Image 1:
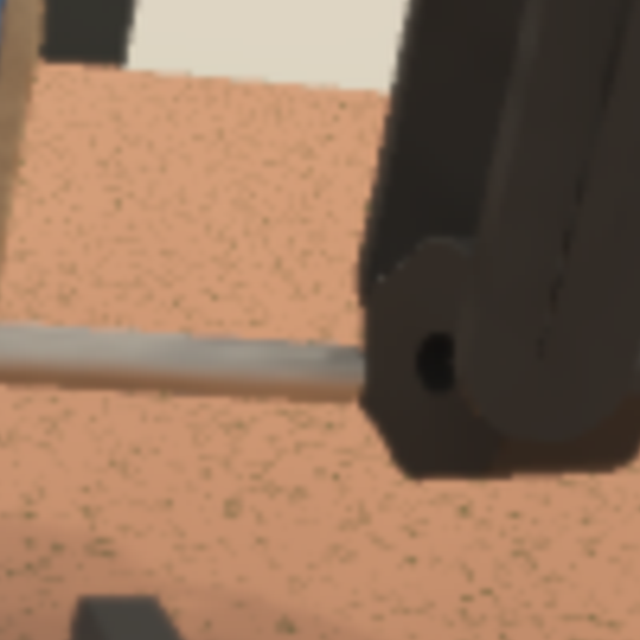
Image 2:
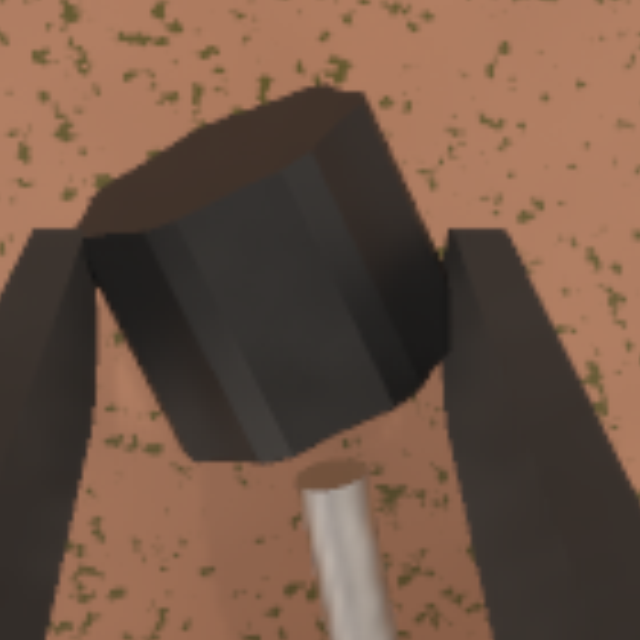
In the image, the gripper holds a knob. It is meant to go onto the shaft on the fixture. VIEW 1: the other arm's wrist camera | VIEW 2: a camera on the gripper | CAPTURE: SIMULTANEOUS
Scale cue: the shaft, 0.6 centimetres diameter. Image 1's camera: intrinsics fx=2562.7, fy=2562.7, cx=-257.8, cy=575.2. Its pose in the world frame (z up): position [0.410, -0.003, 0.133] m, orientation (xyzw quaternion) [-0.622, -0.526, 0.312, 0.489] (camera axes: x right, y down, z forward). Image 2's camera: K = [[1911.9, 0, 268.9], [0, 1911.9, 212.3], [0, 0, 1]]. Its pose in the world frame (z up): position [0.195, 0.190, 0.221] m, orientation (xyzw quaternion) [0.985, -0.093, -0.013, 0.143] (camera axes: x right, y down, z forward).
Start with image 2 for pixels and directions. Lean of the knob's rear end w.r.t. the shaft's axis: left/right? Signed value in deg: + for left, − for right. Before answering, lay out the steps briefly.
Leading end at [324, 381]
20 mm back along its center line: [217, 162]
If it were straight, that would be at [277, 143]
The difference has a component of 63.1 px left
At about 13.0 px/mm, that's 63.1 / 13.0 = 4.9 mm
Its rear end leans asin(4.9 / 20) = 14° that way, so its leading end points right
Final answer: 14

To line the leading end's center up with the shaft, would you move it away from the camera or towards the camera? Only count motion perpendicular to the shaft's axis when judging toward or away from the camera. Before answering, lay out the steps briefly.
Image 2: leading end at [324, 381], shaft at [330, 474]
Image 1: leading end at [438, 362], shaft at [349, 374]
Let g be the gap along the axis, d the offset away from image 2's camera, and s the offset to the right in image 2
s ≈ 0.9 mm
In image 2 it looks 7.3 mm out along the axis: 0.91 g + 0.41 d = 7.3
In image 1 it looks -1.7 mm across the axis (down is positive): 0.96 d + 0.29 s = -1.7
Solving: g = 8.9 mm, d = -2.0 mm
Final answer: Away

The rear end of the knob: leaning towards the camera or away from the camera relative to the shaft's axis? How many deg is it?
0°
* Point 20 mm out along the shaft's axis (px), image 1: [525, 385]
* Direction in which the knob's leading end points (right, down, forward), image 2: [0.42, 0.87, 0.27]
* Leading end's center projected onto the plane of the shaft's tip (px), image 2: [344, 482]
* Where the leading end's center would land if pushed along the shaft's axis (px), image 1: [358, 357]

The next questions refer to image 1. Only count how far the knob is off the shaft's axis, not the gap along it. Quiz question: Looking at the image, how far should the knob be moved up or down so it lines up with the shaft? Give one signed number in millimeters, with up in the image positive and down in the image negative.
-1.7 mm

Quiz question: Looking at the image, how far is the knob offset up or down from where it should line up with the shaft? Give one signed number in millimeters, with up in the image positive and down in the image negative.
+1.7 mm
